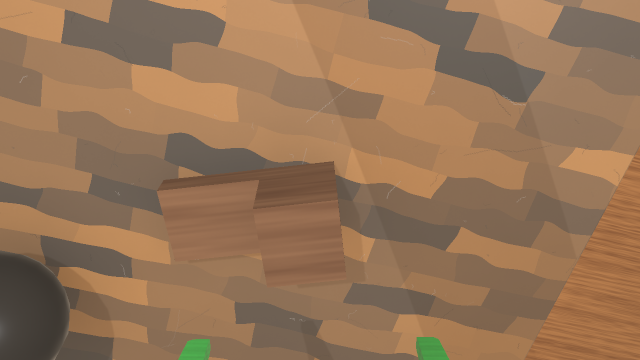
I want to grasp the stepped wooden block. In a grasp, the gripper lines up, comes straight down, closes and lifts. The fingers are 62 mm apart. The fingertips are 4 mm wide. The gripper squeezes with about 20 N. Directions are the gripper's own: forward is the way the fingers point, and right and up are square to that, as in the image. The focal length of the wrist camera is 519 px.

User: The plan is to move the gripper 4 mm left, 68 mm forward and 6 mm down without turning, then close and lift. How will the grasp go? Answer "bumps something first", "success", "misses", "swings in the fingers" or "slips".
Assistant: success

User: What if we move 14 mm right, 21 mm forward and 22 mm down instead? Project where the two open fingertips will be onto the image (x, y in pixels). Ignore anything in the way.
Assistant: [265, 353] and [439, 351]

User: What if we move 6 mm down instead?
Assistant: [211, 357] and [414, 355]

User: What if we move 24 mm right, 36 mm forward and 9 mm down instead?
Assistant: [294, 296] and [460, 294]
